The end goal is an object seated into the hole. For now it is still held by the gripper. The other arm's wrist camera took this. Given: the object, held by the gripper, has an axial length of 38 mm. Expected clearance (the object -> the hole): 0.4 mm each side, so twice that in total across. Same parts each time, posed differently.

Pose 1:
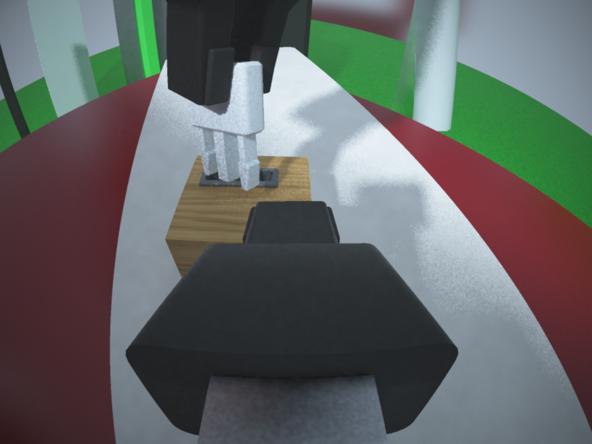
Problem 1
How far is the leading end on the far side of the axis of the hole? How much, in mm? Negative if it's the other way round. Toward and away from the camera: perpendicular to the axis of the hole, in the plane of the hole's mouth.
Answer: -12
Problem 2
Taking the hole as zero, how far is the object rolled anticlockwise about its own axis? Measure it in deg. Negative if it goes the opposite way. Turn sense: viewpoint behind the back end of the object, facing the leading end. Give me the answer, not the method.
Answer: -39.2
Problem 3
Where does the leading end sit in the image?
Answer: (230, 178)
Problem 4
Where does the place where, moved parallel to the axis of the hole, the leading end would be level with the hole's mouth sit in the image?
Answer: (232, 195)

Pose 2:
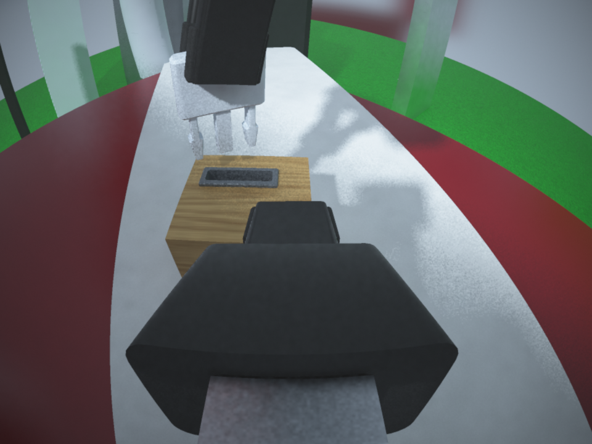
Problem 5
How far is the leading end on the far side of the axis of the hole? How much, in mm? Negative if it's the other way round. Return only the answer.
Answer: 3
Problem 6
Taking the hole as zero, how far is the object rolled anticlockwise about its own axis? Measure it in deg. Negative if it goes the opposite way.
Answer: 25.0
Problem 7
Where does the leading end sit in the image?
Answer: (224, 148)
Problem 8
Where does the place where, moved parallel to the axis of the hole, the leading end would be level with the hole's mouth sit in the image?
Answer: (227, 171)

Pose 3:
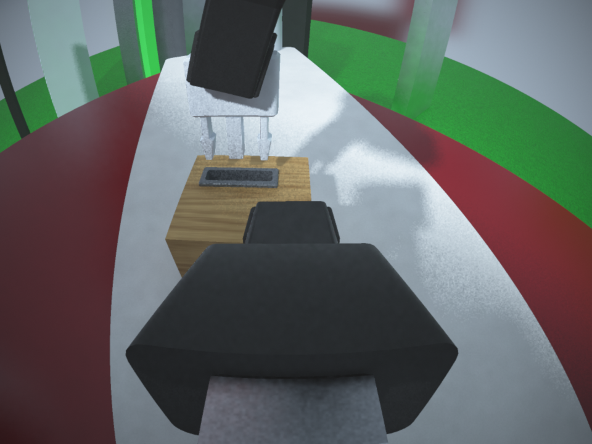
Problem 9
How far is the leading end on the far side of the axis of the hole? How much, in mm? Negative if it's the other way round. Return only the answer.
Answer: 0
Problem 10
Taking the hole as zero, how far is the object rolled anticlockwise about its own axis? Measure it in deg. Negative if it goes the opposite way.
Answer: 0.0
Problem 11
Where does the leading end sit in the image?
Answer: (237, 155)
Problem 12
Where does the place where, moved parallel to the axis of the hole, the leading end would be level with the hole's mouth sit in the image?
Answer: (238, 175)

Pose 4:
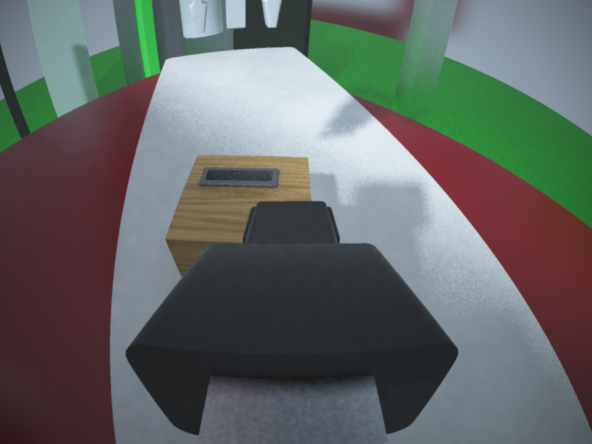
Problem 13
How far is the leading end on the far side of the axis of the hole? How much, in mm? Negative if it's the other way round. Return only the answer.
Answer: -2
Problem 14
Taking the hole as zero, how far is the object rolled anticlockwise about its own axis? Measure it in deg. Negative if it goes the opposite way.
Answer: 13.4
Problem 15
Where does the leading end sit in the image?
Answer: (235, 27)
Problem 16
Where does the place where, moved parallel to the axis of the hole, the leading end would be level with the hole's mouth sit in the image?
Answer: (242, 177)

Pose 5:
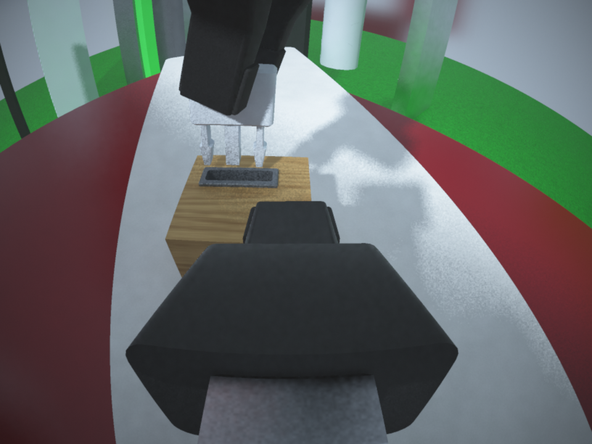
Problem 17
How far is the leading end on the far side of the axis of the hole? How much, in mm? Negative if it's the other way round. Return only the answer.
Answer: 4
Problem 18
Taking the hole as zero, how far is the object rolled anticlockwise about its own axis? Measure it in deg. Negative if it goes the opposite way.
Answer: 0.5
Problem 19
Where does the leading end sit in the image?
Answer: (233, 161)
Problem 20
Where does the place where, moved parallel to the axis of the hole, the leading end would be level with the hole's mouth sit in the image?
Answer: (234, 169)
